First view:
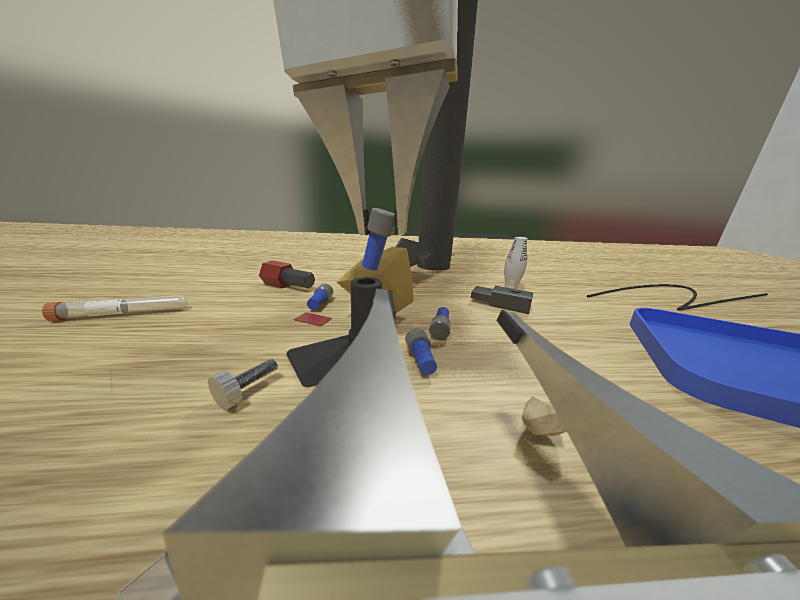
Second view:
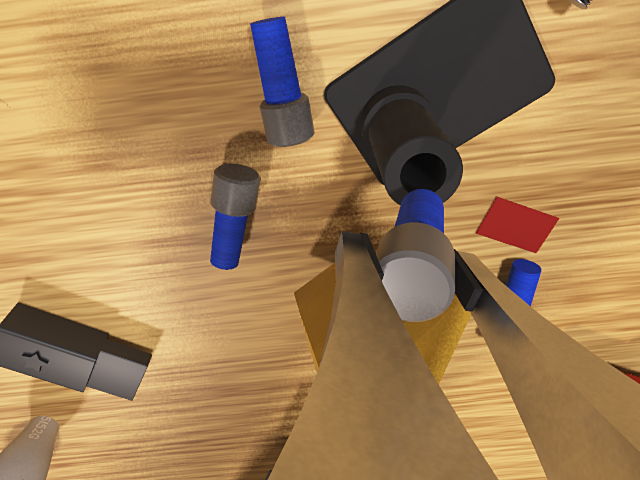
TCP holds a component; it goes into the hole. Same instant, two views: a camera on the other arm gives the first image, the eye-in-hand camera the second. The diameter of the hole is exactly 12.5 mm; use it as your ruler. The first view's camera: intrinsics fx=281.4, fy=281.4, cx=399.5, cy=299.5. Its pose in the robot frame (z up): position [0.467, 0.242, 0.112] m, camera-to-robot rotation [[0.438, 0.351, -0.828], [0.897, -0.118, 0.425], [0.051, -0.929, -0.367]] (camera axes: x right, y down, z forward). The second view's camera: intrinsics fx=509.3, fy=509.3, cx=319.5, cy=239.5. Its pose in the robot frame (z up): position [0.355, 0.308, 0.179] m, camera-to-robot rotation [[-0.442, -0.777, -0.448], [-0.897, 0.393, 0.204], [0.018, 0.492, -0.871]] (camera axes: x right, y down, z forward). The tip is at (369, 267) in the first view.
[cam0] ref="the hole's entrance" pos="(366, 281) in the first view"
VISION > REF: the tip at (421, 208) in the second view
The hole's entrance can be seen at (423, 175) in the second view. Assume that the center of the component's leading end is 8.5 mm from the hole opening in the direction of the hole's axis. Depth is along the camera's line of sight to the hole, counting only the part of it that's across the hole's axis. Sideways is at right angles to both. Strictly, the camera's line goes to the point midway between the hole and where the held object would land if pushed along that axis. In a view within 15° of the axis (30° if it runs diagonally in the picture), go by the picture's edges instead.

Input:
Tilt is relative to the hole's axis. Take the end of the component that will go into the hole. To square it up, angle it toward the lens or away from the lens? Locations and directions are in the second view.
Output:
Toward the lens
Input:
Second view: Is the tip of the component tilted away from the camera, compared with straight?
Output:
Yes
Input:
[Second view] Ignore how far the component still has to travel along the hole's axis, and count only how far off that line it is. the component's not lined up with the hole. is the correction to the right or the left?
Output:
to the right
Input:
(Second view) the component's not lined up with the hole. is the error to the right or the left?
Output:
to the left
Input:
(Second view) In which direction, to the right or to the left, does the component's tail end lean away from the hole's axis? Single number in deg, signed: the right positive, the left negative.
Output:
-12
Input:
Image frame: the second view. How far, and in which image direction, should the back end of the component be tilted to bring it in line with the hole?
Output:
12° to the right
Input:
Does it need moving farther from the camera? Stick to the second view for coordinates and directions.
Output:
No.
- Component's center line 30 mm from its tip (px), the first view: (381, 224)
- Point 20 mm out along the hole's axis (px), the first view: (366, 252)
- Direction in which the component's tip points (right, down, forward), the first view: [-0.30, 0.88, 0.37]
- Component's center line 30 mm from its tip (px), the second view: (413, 267)
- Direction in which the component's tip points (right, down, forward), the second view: [0.23, -0.47, 0.86]
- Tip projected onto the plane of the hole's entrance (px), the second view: (415, 195)
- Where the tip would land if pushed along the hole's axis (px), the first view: (369, 279)
